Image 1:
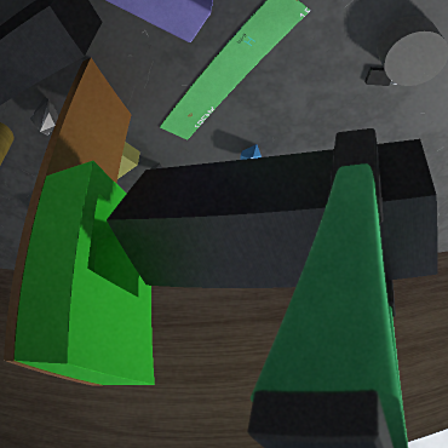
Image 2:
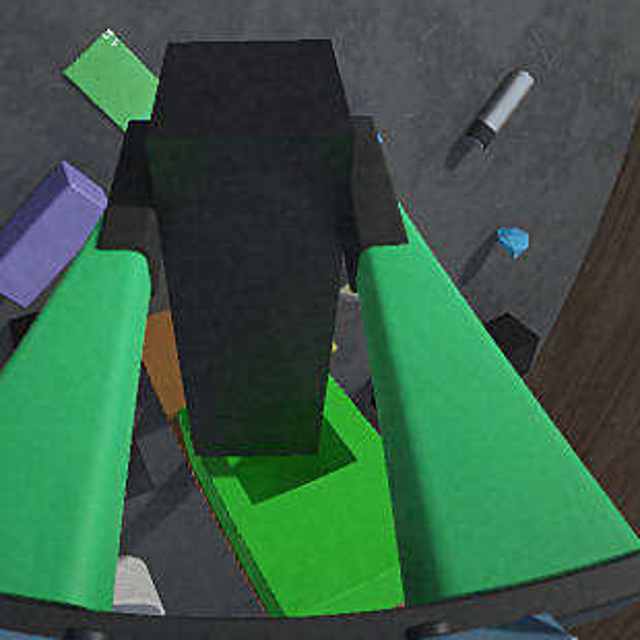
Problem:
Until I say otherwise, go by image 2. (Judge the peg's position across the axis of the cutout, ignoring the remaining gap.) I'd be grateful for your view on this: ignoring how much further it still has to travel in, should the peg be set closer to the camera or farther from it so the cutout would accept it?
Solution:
closer
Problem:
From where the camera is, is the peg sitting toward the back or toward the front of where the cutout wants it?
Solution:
back
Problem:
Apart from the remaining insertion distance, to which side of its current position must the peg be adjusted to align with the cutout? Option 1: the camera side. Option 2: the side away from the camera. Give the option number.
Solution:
1
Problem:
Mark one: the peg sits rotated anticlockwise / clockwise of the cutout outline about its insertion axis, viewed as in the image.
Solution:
clockwise
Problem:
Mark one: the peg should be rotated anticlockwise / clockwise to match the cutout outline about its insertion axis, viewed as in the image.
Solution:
anticlockwise
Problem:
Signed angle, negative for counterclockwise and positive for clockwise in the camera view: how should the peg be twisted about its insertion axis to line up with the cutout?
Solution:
-23°
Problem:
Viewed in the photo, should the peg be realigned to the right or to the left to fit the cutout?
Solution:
Right
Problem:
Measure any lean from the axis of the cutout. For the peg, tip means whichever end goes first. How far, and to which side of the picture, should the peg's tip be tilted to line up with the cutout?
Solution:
4° to the right
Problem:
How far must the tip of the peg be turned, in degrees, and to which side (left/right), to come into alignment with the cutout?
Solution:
4 degrees, right
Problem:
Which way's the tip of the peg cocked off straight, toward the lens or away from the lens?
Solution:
Away
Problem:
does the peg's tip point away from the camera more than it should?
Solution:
yes
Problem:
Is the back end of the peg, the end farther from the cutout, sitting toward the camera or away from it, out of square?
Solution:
Toward the camera
